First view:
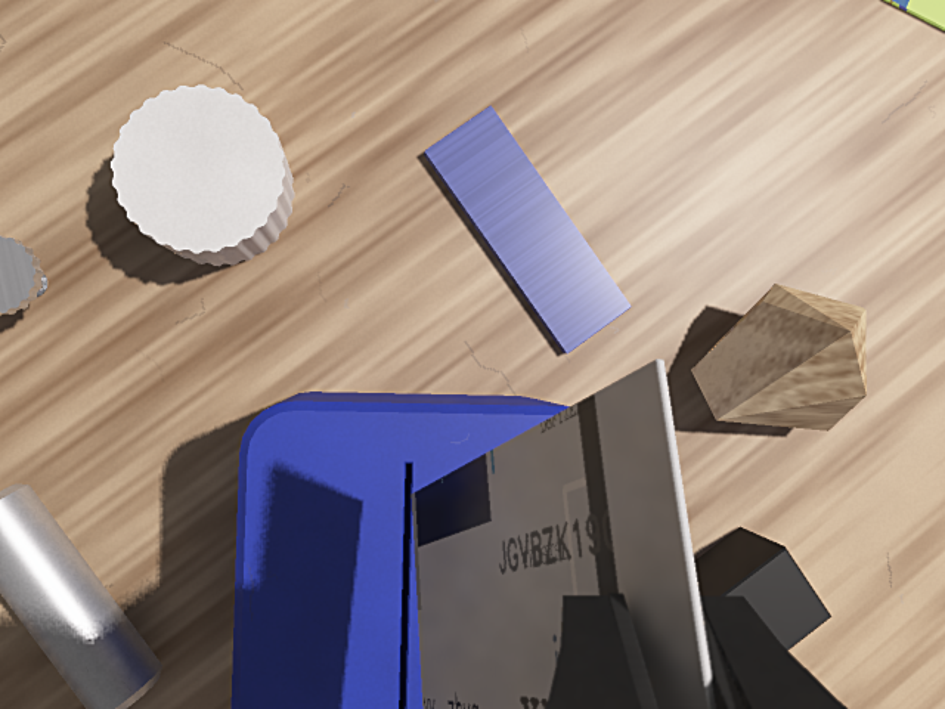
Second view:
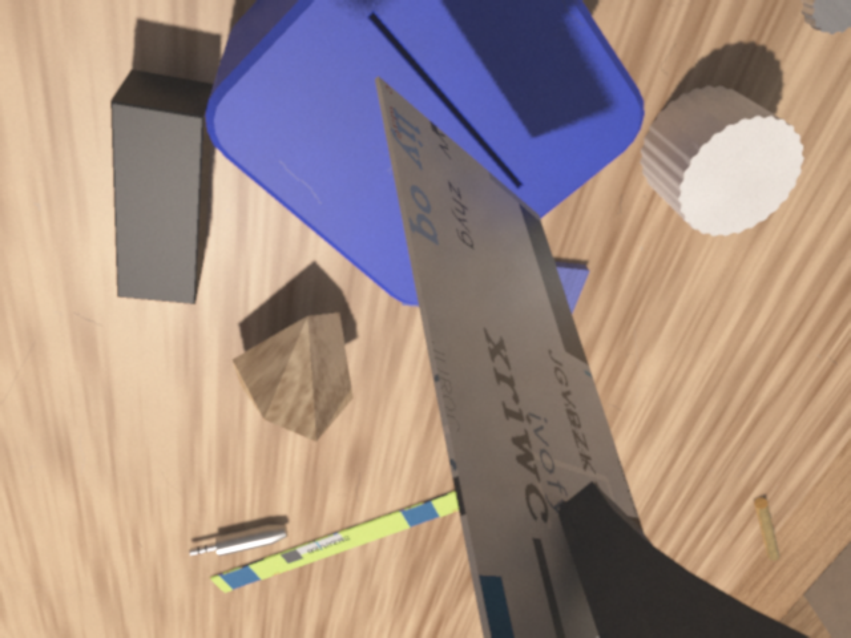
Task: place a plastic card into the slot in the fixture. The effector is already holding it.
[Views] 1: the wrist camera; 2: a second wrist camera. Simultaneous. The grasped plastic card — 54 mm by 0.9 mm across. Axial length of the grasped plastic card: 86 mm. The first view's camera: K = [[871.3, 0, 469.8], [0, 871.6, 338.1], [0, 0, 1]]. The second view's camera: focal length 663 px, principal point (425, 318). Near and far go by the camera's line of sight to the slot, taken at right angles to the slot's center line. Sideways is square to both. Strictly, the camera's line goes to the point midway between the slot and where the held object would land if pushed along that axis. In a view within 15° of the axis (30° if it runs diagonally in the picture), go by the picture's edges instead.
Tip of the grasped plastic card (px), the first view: (421, 644)
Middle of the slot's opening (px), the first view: (405, 592)
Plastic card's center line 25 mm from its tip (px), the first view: (470, 642)
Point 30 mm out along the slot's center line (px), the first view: (413, 636)
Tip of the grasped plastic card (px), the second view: (469, 156)
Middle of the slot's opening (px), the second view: (453, 108)
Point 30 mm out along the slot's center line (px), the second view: (483, 161)
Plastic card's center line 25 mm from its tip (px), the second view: (497, 259)
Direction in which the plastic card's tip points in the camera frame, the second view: [-0.17, -0.85, 0.50]
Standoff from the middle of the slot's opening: 28 mm
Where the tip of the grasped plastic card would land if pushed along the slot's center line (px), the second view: (442, 107)
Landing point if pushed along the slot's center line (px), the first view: (412, 601)
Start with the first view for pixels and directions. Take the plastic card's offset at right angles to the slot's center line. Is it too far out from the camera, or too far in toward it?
Too far out from the camera, 2 mm.
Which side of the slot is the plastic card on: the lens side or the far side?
the far side
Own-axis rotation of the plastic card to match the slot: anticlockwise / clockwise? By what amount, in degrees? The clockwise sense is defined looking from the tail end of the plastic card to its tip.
Clockwise, 1°
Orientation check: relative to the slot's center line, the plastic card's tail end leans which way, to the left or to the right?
Right
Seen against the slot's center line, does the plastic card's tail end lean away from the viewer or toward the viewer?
Toward
